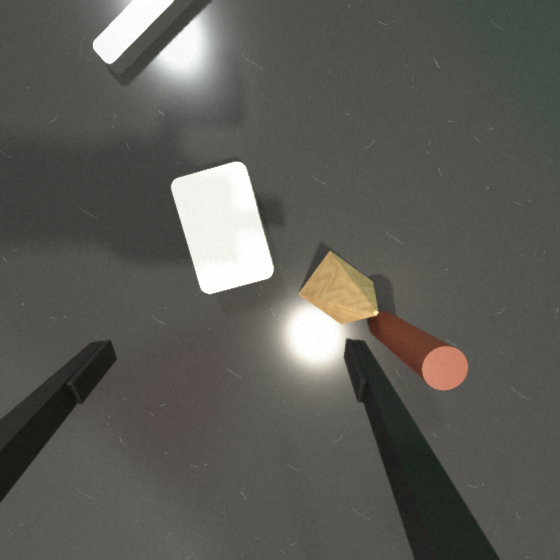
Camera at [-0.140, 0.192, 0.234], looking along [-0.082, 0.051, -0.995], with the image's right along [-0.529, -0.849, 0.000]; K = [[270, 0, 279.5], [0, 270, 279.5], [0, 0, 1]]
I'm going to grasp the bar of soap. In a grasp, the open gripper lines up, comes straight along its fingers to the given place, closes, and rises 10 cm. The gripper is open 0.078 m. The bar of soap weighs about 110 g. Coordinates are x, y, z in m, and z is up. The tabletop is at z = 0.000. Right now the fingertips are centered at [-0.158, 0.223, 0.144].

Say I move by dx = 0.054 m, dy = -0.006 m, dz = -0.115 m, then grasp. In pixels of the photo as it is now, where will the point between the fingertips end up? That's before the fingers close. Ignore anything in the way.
[225, 230]

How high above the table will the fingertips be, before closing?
0.030 m

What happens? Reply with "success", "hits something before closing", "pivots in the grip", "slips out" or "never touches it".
never touches it

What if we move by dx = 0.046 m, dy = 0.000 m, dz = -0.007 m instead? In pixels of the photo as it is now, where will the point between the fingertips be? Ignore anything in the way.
[161, 232]

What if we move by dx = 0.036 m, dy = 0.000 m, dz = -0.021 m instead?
[190, 256]

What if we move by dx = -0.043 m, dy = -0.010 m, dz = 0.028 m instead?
[336, 512]

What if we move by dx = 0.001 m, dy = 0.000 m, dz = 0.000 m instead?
[227, 344]
